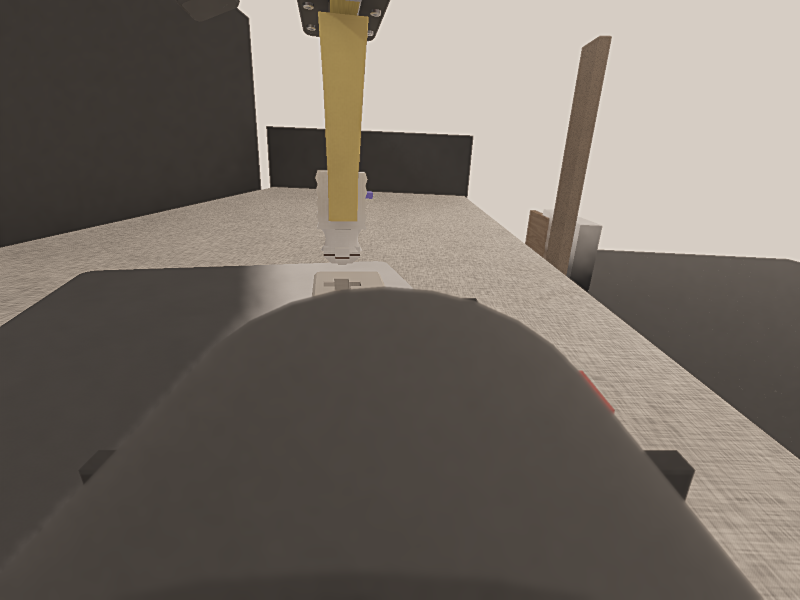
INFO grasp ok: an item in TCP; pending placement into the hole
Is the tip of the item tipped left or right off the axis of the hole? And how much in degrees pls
0 deg

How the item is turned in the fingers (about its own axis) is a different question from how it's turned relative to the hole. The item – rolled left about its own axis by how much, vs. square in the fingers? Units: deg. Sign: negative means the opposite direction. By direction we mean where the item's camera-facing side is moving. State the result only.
0

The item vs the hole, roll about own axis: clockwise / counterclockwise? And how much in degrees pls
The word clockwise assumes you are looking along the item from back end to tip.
0 deg

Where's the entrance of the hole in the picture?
(341, 283)

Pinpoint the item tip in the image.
(341, 262)

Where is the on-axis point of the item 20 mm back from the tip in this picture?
(341, 228)

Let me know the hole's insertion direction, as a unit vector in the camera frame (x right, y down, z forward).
[-0.04, 0.94, 0.34]

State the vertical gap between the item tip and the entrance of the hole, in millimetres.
13 mm

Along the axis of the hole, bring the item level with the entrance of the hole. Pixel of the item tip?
(341, 283)

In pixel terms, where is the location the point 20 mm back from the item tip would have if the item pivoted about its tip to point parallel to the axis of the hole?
(341, 228)

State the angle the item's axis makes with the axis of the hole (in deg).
0 deg
